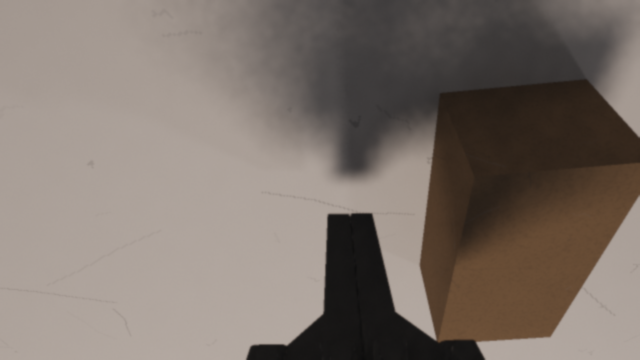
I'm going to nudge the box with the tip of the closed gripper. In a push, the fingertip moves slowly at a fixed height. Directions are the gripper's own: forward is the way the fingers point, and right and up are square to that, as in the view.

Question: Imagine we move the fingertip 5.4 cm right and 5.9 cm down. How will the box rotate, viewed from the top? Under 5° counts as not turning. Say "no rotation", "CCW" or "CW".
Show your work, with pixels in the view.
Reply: The push goes from [348, 232] to [479, 324].
In the view, it goes mostly right.
The center of mass is at [501, 229]. Projected to the push's height, it's at [507, 242].
The push's line passes below the center of mass.
Pushing right, below the center of mass, turns it counterclockwise.
Answer: CCW

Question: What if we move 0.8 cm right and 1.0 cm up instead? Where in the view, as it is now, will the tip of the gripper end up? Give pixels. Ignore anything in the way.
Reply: [379, 209]

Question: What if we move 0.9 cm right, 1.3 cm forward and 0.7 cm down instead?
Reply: [373, 213]

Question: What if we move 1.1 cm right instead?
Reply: [387, 232]
